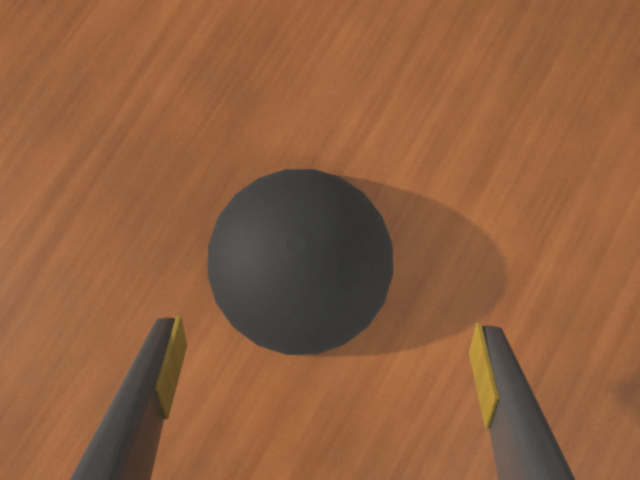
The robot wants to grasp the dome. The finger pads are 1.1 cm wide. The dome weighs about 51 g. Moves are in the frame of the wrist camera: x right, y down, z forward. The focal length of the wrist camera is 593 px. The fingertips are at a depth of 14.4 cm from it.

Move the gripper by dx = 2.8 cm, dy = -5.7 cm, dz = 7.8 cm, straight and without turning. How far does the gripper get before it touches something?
About 5.6 cm

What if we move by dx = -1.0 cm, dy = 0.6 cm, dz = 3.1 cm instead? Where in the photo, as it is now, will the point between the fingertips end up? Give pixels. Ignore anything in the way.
[293, 336]

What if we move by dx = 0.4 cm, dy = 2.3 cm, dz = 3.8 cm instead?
[340, 387]

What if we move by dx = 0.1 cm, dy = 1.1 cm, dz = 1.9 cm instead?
[329, 364]

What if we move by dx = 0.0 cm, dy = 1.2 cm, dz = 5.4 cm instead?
[325, 345]
